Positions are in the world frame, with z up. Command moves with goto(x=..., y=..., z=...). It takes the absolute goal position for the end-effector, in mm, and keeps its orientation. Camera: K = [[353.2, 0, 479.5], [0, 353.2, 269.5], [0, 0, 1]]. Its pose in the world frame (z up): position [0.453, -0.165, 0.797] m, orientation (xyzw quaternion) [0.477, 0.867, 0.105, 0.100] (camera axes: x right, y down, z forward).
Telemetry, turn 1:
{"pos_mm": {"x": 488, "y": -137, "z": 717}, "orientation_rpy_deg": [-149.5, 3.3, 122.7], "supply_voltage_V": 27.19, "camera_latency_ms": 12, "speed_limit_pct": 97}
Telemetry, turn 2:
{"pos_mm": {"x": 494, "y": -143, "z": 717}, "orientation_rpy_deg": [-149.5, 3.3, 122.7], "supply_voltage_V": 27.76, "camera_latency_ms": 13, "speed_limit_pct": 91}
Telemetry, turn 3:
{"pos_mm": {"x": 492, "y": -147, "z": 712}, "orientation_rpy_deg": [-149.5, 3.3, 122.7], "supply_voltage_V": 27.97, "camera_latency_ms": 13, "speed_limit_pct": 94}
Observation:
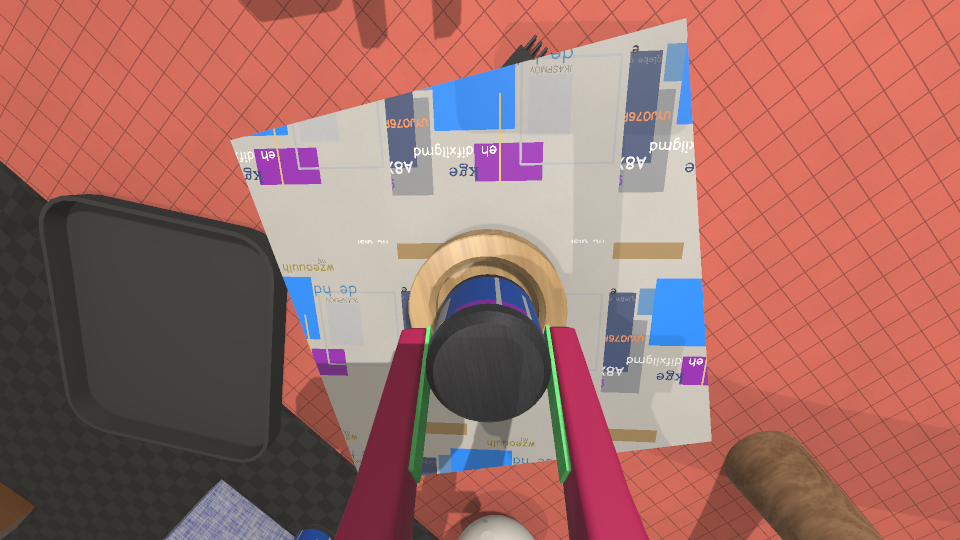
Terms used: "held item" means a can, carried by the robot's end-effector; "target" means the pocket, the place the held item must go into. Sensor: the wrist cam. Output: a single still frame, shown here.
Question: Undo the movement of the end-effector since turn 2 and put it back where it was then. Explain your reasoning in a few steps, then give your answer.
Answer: Now at {"x": 492, "y": -147, "z": 712}
Move by {"x": 2, "y": 4, "z": 5}
x: 492 + 2 = 494
y: -147 + 4 = -143
z: 712 + 5 = 717
=> goto(x=494, y=-143, z=717)
